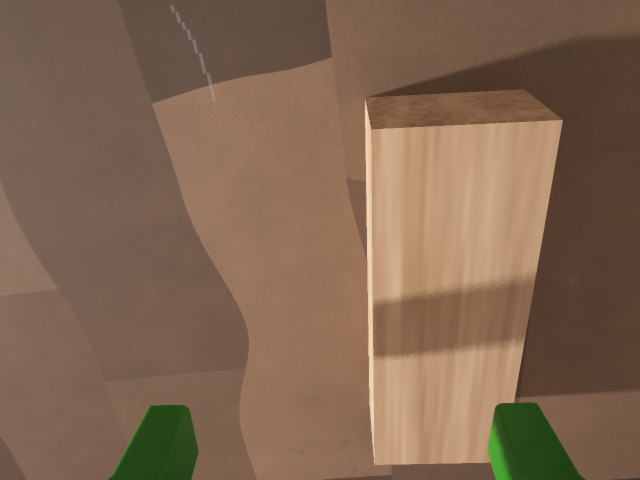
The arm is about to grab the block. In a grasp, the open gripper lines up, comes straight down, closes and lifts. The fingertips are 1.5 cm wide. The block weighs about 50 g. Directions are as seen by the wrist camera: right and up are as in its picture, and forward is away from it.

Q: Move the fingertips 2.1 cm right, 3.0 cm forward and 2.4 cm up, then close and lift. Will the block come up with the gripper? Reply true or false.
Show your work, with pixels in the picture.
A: Open fingertips: [297, 301] and [531, 298]
Their height above the table: 0.8 cm
Way in: clear.
The fingers overlap it by 1.6 cm from their tips.
Width at the pads: 3.6 cm
Once gripped, the pads press on it head-on.
Weight: about 50 g
Center of mass: [441, 298], 0.4 cm horizontally from the middle of where it's gripped
The pads can hold that.
Answer: true

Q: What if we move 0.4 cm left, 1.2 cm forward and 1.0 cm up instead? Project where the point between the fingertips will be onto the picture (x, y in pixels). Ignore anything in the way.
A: [323, 369]

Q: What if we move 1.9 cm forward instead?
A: [338, 402]

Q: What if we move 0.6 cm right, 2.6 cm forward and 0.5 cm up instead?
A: [360, 374]
